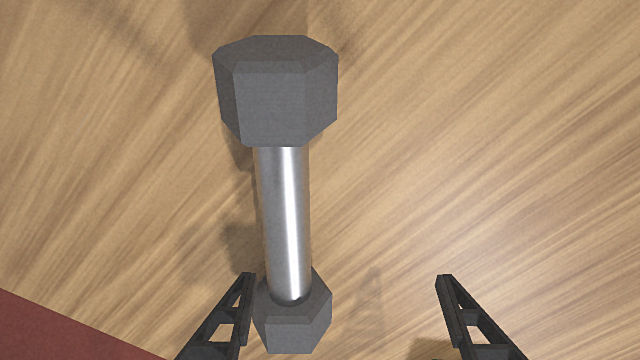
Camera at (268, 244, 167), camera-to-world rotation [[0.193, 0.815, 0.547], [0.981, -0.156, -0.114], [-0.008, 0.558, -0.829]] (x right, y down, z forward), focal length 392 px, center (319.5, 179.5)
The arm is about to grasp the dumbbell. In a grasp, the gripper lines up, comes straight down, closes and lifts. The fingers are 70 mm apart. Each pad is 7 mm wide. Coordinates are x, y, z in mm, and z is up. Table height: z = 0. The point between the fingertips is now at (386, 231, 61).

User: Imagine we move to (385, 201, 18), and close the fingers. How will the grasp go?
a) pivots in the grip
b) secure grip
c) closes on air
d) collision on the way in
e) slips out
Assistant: b

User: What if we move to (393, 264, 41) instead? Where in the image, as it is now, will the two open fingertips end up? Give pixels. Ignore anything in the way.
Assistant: (341, 245) and (502, 246)
